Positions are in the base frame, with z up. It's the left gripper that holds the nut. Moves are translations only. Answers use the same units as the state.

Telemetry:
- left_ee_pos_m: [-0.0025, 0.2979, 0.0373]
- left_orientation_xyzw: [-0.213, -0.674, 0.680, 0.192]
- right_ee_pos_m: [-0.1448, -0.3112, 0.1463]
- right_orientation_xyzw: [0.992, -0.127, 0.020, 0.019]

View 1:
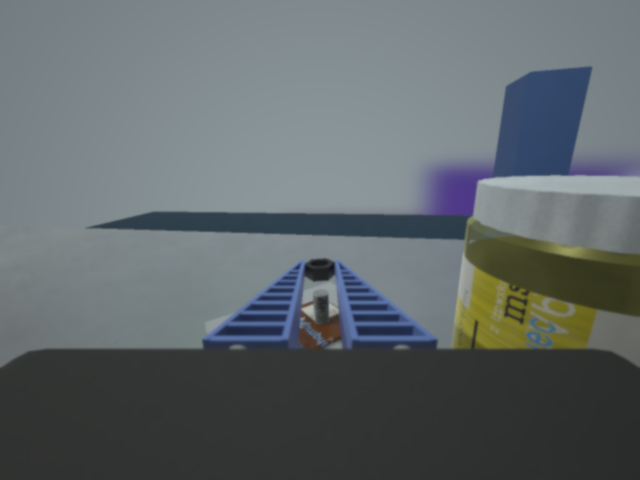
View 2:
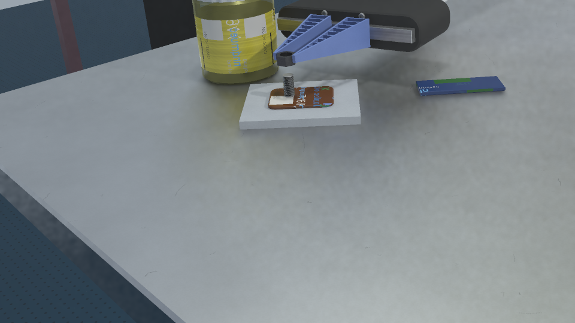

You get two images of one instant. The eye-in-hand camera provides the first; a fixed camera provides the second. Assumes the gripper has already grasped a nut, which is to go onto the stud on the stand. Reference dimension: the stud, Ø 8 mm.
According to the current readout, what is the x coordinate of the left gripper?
-0.0025 m
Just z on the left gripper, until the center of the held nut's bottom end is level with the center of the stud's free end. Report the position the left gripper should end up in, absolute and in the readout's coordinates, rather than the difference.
[-0.0025, 0.2979, 0.0287]
